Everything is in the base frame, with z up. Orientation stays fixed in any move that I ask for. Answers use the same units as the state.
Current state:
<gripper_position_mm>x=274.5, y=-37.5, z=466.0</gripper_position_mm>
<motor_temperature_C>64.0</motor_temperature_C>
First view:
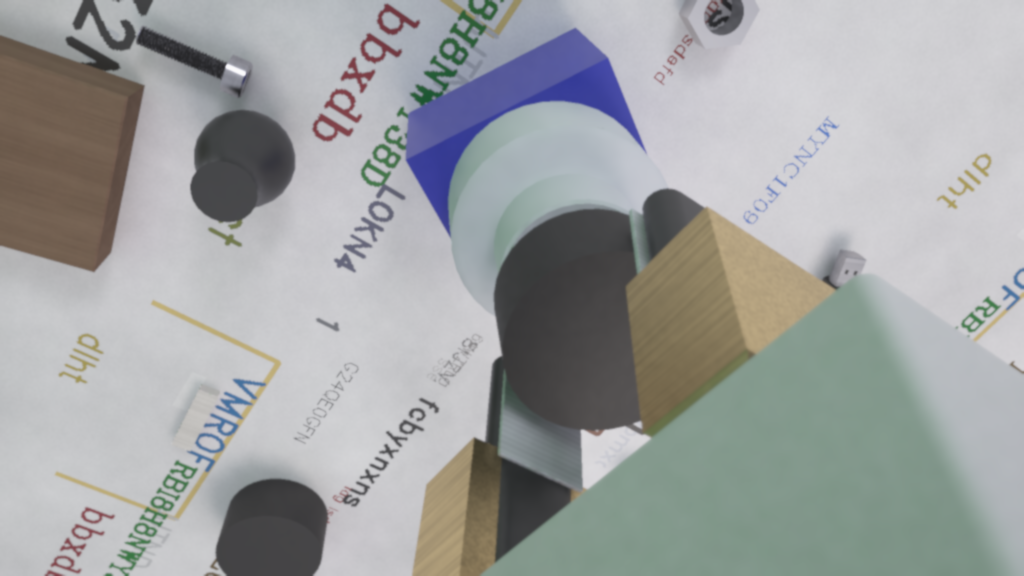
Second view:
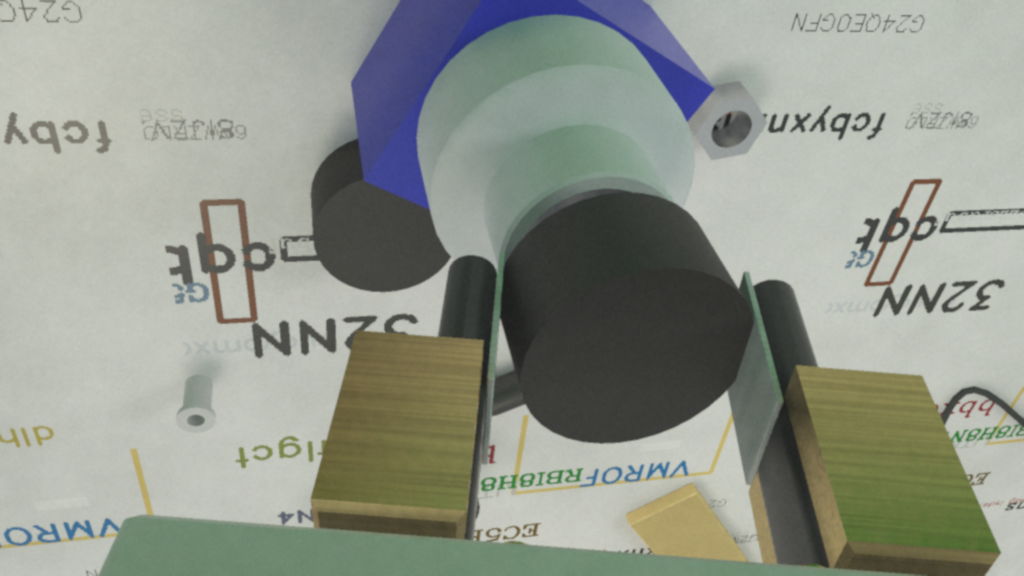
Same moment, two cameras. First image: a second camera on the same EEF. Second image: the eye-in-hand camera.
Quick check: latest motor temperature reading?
64.0 C
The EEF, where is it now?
x=274.5, y=-37.5, z=466.0
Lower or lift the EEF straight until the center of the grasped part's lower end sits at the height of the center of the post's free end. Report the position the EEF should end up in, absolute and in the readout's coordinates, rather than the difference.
x=274.5, y=-37.5, z=457.2
